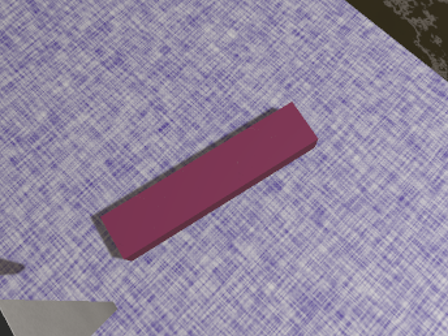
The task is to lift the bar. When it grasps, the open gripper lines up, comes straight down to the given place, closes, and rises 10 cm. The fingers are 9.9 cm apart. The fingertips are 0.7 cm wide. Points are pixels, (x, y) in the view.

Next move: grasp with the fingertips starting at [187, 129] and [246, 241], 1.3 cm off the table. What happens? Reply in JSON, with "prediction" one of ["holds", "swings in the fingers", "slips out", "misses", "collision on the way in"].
{"prediction": "holds"}
